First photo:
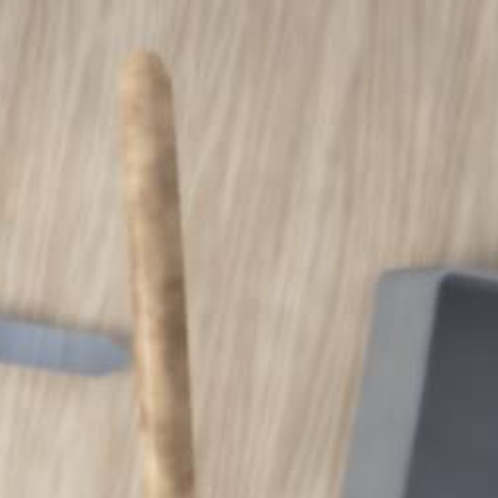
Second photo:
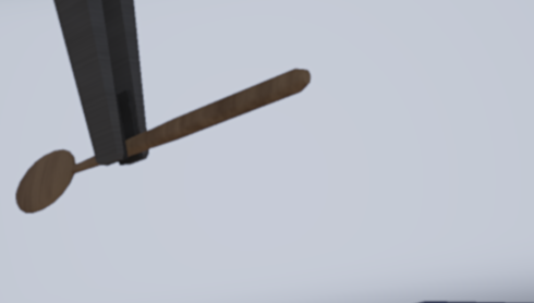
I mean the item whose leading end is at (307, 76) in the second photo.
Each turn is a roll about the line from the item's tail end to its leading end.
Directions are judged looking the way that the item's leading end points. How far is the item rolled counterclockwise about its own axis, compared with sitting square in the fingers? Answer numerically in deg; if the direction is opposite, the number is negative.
+24
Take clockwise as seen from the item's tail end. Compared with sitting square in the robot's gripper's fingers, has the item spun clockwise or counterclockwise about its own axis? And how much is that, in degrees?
Counterclockwise, 24°
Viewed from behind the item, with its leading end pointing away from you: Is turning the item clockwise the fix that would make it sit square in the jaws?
Yes
